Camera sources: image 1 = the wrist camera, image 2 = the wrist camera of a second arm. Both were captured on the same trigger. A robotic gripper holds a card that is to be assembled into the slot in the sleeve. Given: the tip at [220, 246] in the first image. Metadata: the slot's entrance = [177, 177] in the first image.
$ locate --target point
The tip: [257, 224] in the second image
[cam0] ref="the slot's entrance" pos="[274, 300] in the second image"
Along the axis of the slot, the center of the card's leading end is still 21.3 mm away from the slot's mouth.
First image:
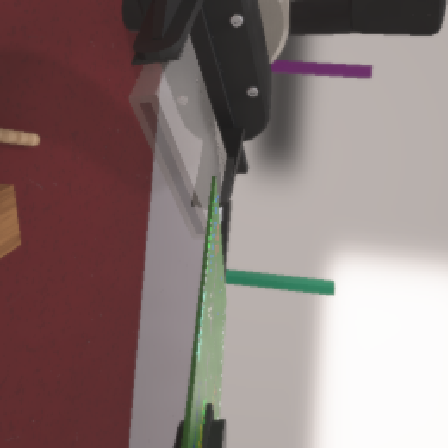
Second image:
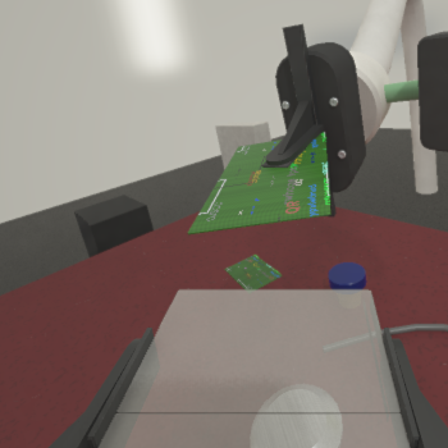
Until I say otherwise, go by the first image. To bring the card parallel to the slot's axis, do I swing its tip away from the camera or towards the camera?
Towards
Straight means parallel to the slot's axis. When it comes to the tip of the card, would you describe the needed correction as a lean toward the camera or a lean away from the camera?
Toward
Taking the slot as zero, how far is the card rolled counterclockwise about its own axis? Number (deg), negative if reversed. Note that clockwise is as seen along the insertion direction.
-10
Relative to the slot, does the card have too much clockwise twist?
Yes.
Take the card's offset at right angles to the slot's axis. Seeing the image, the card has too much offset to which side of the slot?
The right
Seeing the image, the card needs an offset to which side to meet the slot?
The left
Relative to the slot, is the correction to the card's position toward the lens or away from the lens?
Toward the lens
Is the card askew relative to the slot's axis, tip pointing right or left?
Left
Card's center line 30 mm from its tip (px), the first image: [212, 351]
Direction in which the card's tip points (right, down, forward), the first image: [-0.03, -0.64, 0.77]
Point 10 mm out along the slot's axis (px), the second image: [277, 278]
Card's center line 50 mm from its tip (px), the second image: [274, 165]
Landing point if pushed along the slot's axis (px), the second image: [247, 262]
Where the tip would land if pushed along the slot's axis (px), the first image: [228, 190]
